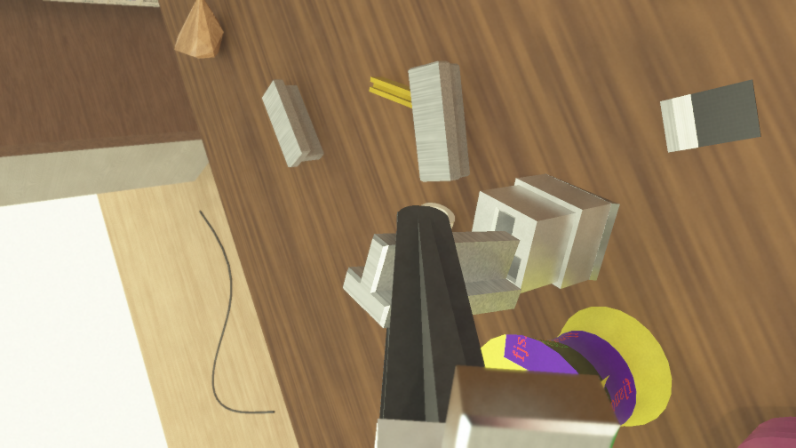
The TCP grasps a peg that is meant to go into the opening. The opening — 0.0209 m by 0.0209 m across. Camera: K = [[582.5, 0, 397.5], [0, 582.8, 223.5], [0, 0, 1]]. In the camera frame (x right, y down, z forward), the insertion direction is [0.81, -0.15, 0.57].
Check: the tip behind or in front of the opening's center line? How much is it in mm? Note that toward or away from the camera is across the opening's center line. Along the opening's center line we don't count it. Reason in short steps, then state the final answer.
Tip at [503, 264], opening at [499, 241]
Gap along the axis ≈ 22.8 mm
Pushed straight in, it lands at [553, 251]
Its miss has a component of 49.3 px toward the viewer
Scale that way ≈ 2.17 px/mm
Offset = 49.3 / 2.17 = 22.7 mm
Final answer: 22.7 mm in front
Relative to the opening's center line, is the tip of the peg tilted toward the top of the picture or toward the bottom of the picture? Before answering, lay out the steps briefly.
Tip at [503, 264]
50 mm back along its center line: [370, 274]
If it were straight, that would be at [365, 300]
The difference has a component of 24.8 px toward the top of the picture
At about 4.0 px/mm, that's 24.8 / 4.0 = 6.2 mm
Its rear end leans asin(6.2 / 50) = 7° that way, so its tip points toward the bottom of the picture
Final answer: down
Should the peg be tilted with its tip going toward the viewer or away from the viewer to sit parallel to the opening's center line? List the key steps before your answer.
Tip at [503, 264]
50 mm back along its center line: [370, 274]
If it were straight, that would be at [365, 300]
The difference has a component of 9.0 px toward the viewer
At about 2.05 px/mm, that's 9.0 / 2.05 = 4.4 mm
Its rear end leans asin(4.4 / 50) = 5° that way, so its tip points away from the viewer
Final answer: toward
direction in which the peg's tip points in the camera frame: [0.78, -0.01, 0.63]
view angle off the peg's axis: 41°
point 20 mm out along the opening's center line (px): [457, 250]
